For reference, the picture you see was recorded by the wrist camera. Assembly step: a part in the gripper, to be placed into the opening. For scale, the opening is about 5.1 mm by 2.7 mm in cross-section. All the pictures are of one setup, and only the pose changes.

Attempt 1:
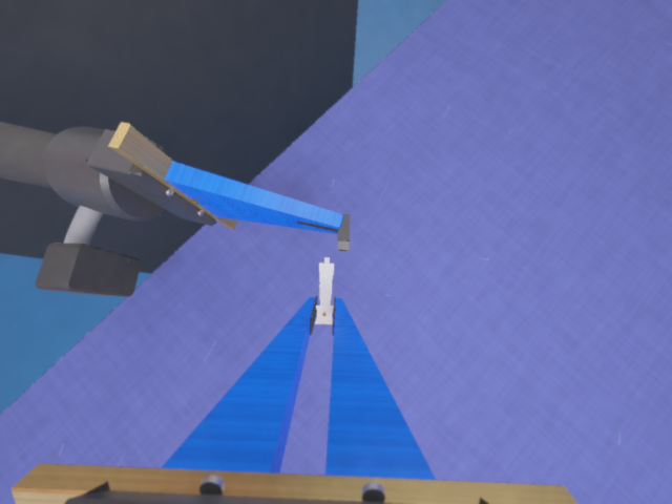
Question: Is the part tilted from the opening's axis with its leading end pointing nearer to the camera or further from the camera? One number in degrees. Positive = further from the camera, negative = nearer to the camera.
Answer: 0.0
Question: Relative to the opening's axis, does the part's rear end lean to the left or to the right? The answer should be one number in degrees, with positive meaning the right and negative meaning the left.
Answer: 0.0
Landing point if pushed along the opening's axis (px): (327, 251)

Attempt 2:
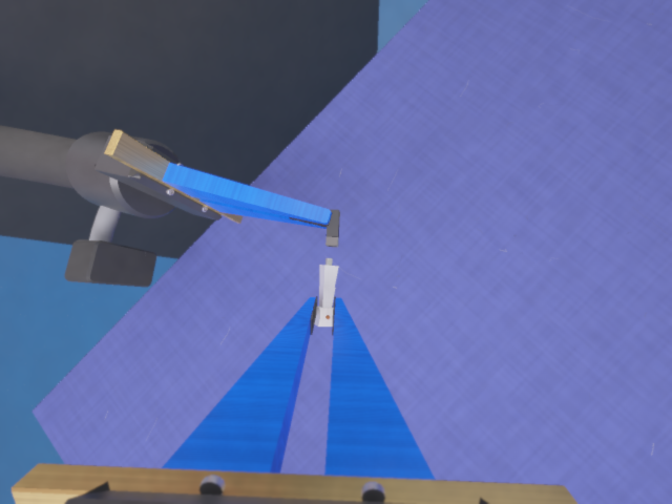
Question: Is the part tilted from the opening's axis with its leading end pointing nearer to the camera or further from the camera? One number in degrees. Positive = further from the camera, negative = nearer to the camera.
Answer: -5.8
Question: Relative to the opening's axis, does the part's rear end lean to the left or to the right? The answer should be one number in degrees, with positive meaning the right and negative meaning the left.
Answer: -1.7
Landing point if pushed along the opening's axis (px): (330, 246)

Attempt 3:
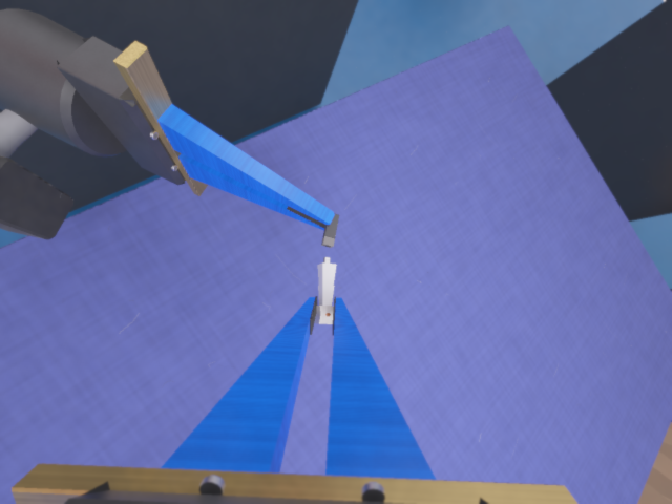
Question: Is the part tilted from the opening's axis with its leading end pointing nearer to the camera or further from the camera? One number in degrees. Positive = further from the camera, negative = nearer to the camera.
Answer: -2.1
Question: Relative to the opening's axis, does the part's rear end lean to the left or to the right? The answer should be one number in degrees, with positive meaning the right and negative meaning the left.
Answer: 8.8
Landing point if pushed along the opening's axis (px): (329, 244)

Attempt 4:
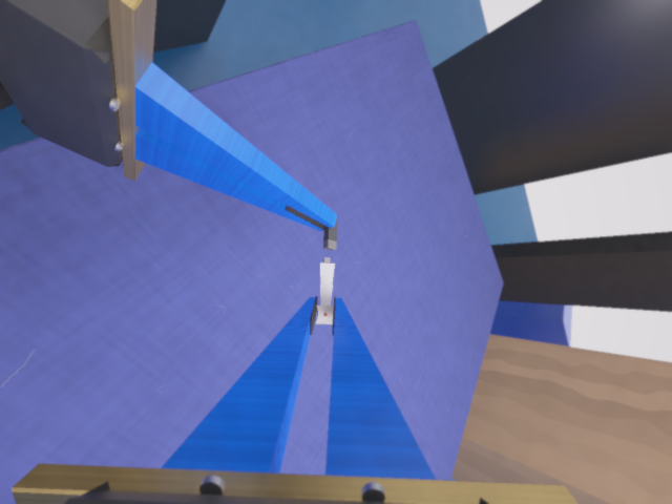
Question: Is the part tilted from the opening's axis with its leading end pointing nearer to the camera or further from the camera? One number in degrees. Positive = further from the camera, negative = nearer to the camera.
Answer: 2.1
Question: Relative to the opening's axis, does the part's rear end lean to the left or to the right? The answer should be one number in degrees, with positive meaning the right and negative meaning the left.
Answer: 0.7
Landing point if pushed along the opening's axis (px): (327, 248)

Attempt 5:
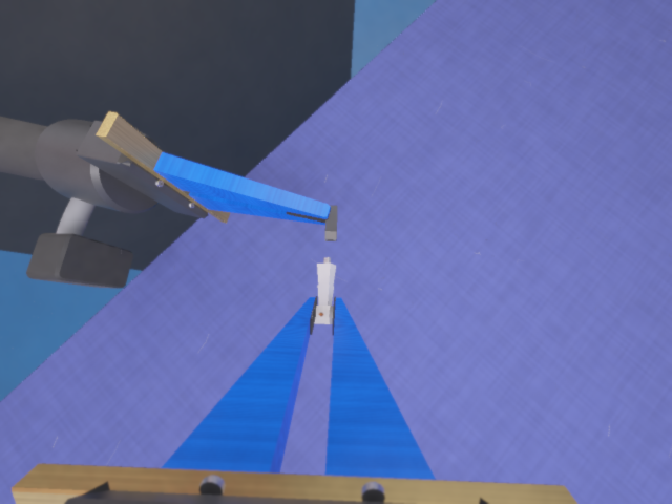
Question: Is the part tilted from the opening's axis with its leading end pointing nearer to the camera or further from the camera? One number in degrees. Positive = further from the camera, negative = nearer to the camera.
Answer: 0.0
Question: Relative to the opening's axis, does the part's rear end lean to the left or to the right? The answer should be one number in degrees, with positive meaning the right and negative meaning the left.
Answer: 0.0
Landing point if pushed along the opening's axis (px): (327, 241)

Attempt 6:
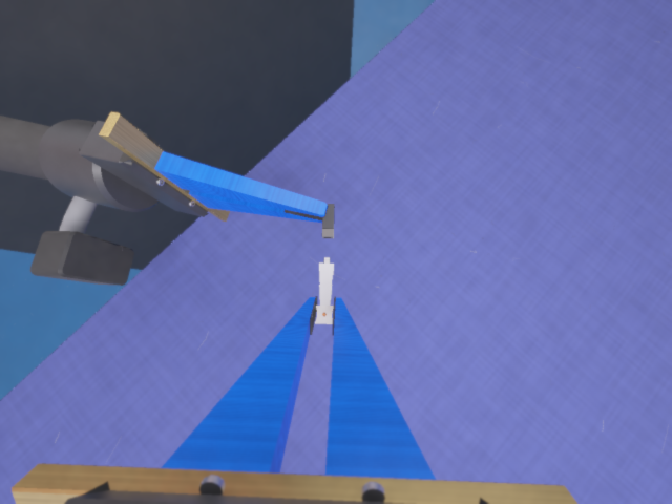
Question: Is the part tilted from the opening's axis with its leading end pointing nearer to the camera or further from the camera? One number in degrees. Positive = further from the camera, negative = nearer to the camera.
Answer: 0.0
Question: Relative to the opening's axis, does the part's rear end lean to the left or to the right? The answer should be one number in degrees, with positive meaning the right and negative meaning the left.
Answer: 0.0
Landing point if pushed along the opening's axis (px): (327, 237)

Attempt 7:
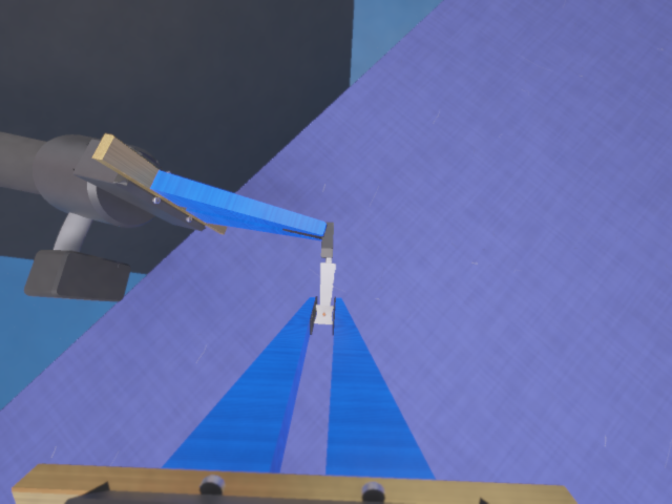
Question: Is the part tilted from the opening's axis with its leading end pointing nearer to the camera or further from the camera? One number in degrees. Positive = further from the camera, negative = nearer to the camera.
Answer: 0.1
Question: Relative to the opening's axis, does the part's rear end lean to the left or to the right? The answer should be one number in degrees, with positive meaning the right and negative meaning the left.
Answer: -2.3
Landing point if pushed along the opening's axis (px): (328, 257)

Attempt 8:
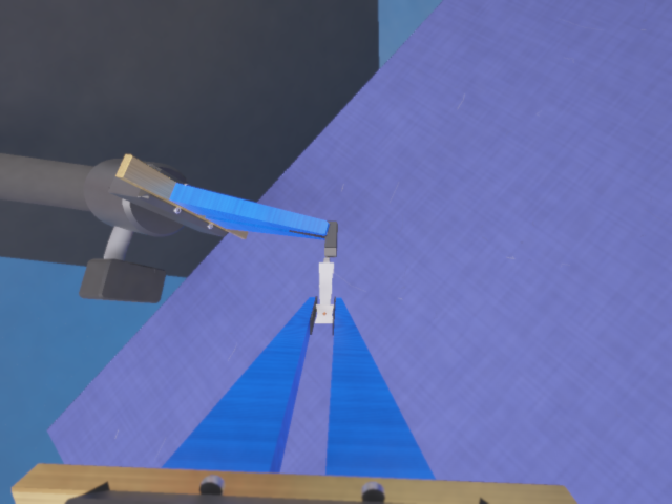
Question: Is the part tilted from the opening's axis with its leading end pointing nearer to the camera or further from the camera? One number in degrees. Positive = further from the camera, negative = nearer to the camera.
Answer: 2.6
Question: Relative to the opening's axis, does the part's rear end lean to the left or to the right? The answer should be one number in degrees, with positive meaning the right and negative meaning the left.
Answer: 0.4
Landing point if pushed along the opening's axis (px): (326, 257)
